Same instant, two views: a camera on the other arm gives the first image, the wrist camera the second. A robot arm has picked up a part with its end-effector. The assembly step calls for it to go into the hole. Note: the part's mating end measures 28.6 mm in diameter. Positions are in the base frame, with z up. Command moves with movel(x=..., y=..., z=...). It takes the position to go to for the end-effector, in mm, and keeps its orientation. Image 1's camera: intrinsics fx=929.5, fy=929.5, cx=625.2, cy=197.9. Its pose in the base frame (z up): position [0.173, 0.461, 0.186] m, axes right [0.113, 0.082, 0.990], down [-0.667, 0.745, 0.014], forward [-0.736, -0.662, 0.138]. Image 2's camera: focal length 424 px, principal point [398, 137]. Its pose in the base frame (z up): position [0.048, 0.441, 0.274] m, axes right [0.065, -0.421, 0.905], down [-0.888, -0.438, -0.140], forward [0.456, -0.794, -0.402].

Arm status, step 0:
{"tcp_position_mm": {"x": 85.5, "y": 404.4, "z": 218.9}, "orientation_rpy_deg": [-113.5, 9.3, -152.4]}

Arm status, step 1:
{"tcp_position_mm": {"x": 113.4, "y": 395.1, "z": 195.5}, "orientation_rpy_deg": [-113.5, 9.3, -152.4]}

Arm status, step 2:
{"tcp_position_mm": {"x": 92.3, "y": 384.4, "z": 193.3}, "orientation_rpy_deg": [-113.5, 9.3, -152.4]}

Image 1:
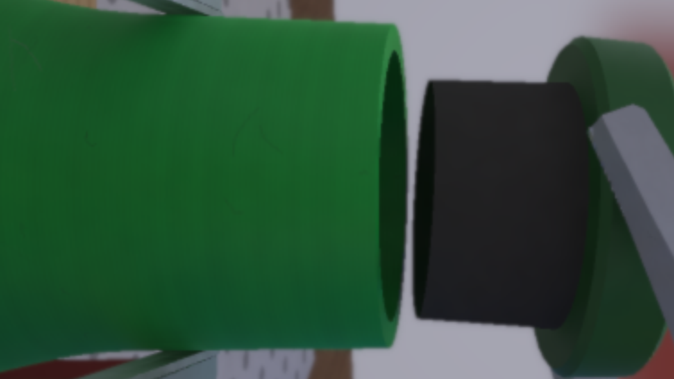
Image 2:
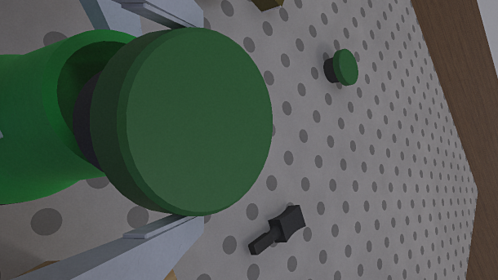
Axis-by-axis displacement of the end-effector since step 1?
{"x": -21.1, "y": -10.7, "z": -2.2}
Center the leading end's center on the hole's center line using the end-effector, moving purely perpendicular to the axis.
movel(x=97.1, y=386.9, z=193.3)
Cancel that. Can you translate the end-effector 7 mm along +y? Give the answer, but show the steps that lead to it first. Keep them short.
Now at {"x": 92.3, "y": 384.4, "z": 193.3}
Move by {"x": 0.0, "y": 7.0, "z": 0.0}
x: 92.3 + 0.0 = 92.3
y: 384.4 + 7.0 = 391.4
z: 193.3 + 0.0 = 193.3
Final answer: movel(x=92.3, y=391.4, z=193.3)
